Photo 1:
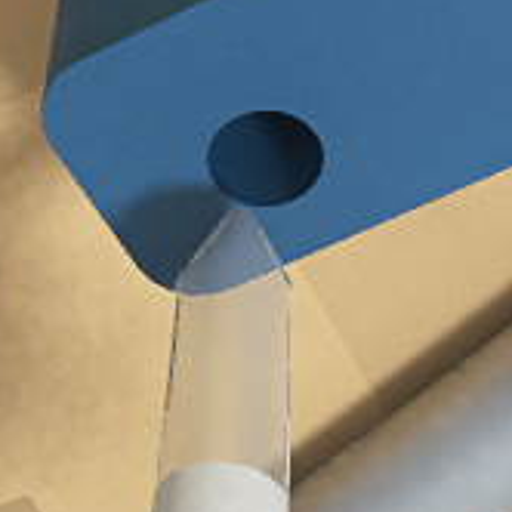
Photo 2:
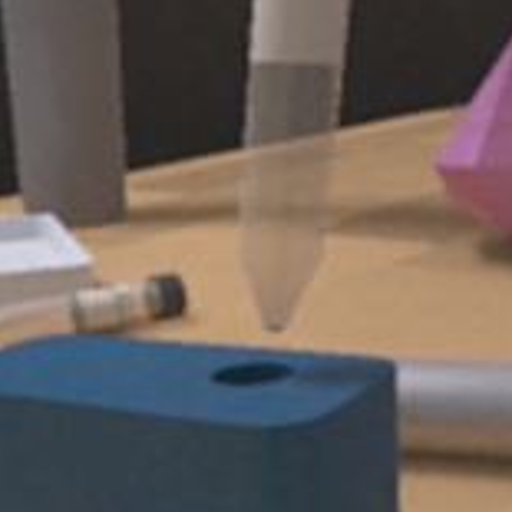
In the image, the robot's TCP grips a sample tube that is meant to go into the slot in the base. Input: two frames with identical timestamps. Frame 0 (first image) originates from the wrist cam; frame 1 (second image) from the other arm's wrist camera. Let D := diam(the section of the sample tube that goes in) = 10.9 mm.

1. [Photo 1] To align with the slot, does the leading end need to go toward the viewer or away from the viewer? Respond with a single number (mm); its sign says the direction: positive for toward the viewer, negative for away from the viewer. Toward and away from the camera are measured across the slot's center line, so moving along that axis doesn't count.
2.3
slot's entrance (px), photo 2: x=252, y=373
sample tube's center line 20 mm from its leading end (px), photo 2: x=287, y=173
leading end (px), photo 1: x=240, y=217
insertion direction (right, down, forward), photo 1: [0.00, -0.45, 0.89]
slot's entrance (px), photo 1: x=265, y=159
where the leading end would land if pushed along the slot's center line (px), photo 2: x=277, y=374
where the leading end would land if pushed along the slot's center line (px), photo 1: x=238, y=179
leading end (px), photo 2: x=274, y=328
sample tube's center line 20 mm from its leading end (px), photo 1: x=229, y=378
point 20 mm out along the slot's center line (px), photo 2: x=241, y=226
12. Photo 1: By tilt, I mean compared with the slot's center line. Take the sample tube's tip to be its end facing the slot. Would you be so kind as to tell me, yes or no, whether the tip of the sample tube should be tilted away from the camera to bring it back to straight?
Yes
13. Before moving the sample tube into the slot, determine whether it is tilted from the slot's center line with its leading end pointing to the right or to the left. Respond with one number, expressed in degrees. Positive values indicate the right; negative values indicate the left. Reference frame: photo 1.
5
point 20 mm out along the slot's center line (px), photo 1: x=274, y=288
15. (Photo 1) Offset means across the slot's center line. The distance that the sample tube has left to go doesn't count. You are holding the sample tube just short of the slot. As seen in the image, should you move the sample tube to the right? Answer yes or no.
Yes
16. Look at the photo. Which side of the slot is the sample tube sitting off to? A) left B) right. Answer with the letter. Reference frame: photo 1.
A
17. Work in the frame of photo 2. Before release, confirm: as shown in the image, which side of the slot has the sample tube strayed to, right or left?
Right
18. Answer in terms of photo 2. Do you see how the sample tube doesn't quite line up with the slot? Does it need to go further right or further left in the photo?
It needs to go further left.
